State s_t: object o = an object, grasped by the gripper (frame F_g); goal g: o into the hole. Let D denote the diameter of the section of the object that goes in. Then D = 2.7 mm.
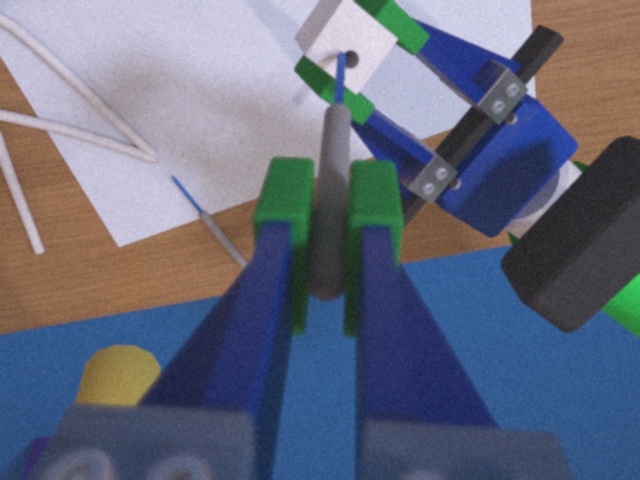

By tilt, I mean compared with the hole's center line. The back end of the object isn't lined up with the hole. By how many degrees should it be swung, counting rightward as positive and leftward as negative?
+10°

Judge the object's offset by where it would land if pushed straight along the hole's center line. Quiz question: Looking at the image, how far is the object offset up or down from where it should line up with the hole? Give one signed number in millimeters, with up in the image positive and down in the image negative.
+2.4 mm

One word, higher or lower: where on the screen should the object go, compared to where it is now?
lower

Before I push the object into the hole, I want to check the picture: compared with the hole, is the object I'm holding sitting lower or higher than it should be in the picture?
higher

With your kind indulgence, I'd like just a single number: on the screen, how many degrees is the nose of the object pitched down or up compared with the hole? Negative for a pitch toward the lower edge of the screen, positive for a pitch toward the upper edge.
+16°

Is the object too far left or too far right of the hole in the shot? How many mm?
Left, 2.7 mm
